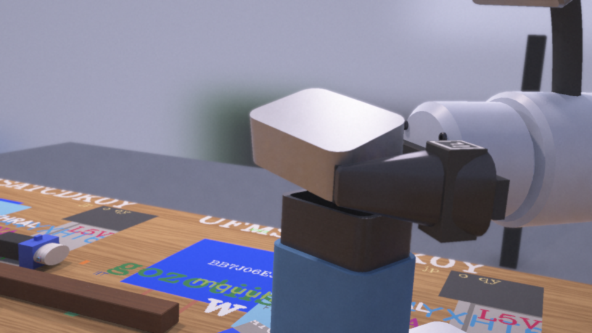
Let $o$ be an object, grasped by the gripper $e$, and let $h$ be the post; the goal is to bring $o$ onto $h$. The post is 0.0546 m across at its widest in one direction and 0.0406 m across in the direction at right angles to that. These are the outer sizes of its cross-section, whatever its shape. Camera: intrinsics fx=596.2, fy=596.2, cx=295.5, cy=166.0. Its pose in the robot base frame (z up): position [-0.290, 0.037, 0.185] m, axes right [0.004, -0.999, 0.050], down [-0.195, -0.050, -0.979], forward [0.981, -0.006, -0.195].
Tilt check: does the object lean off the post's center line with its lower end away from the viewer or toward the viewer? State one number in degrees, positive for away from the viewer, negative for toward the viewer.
18
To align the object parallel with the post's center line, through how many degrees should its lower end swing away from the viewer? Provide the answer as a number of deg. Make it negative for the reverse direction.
-18
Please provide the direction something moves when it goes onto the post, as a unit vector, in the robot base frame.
[0.00, 0.00, -1.00]
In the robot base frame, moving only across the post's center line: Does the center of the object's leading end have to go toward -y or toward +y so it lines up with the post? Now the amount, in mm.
-y, 11.7 mm
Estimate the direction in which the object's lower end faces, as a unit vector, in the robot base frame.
[0.30, -0.08, -0.95]
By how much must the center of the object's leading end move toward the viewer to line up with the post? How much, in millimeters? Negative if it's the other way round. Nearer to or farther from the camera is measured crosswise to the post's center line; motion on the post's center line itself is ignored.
-11.6
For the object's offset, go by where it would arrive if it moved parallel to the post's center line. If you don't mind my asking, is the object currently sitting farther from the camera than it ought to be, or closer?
closer
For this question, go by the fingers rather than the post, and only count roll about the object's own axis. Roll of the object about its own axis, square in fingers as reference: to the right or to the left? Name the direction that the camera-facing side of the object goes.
right
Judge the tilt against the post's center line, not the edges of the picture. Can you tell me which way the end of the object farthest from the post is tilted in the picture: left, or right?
Left
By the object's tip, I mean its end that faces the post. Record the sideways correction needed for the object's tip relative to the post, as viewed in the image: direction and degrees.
Left, 3°
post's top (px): [347, 199]
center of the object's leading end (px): [326, 163]
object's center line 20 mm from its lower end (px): [325, 123]
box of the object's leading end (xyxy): [246, 128, 409, 207]
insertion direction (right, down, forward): [-0.05, 0.98, 0.20]
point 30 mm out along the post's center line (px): [351, 137]
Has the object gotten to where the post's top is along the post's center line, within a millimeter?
no
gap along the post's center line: 19.3 mm
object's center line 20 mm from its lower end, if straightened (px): [328, 119]
